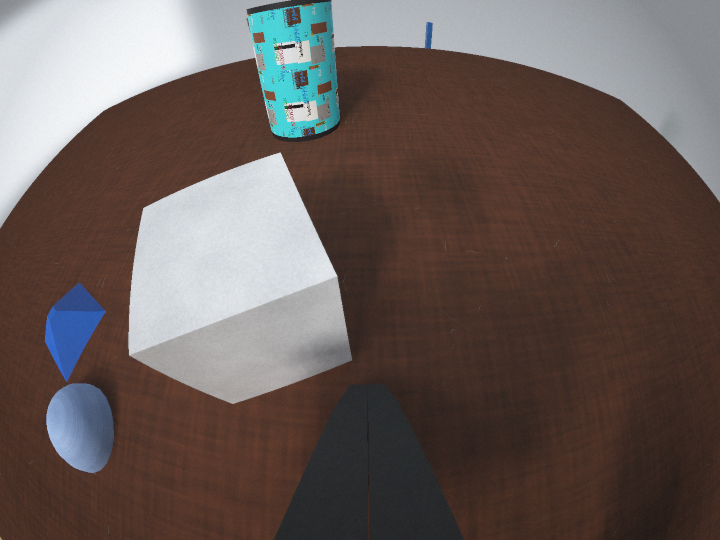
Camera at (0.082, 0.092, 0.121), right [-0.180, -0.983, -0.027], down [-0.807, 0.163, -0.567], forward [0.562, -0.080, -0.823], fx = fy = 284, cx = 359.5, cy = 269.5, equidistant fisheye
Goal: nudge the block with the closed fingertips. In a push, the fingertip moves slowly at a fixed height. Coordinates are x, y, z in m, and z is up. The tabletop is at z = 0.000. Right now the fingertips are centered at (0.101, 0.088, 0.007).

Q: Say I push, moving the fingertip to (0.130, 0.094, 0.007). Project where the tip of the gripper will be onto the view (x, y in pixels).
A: (341, 330)

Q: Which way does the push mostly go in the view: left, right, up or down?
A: up

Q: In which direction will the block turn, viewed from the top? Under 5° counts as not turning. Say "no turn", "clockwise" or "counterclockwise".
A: counterclockwise
